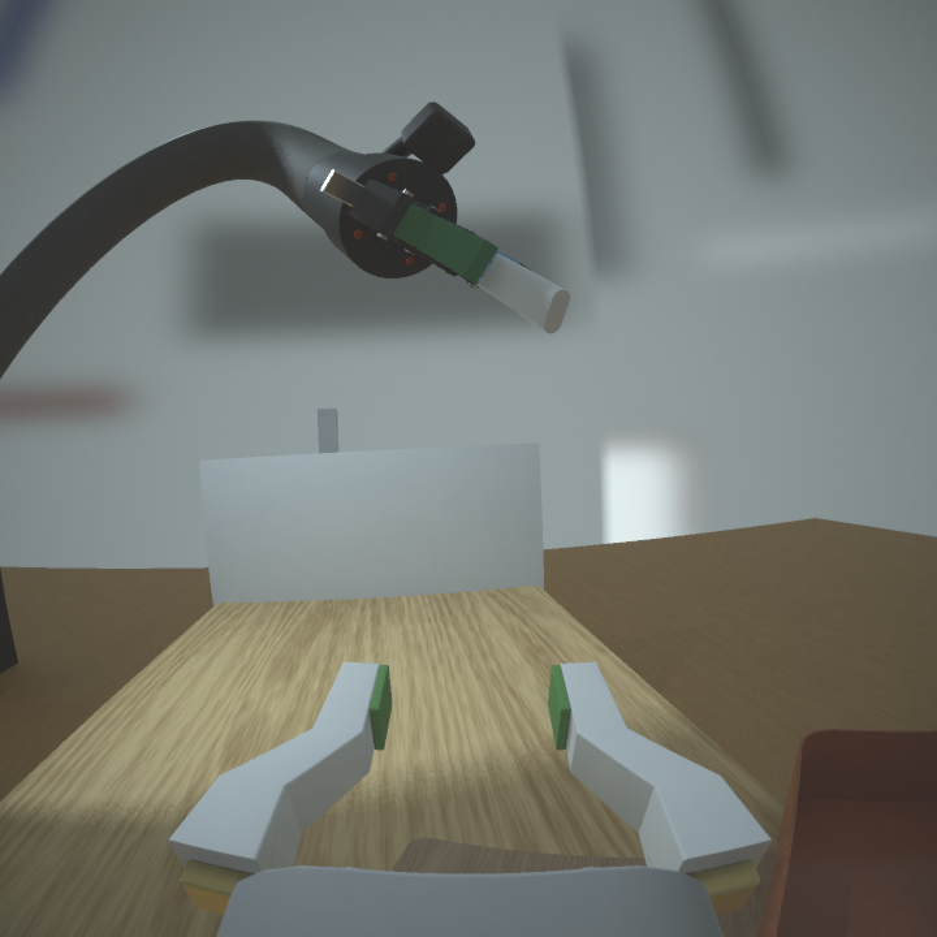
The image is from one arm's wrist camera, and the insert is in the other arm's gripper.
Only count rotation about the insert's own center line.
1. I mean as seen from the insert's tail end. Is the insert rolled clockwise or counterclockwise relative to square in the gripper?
Clockwise
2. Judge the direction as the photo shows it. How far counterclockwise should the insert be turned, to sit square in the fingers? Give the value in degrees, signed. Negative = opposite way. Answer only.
-19.1
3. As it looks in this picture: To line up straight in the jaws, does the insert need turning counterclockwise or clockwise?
Clockwise
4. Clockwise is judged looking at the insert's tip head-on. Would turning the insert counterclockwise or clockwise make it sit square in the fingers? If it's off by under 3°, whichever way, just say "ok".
Clockwise
